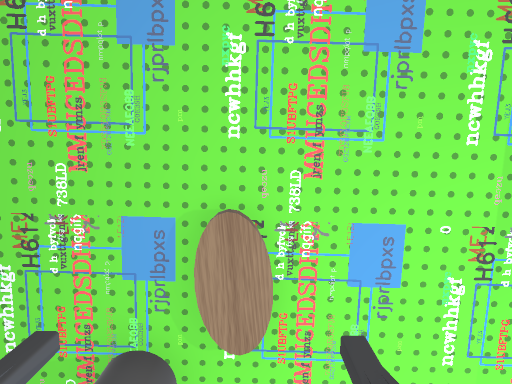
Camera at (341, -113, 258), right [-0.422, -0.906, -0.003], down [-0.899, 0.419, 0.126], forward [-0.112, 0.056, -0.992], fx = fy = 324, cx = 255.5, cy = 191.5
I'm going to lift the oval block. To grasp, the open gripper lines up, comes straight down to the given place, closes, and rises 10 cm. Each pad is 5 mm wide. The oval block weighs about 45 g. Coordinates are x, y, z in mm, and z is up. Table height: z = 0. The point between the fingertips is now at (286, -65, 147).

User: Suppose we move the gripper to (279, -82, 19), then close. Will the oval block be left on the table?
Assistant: Yes
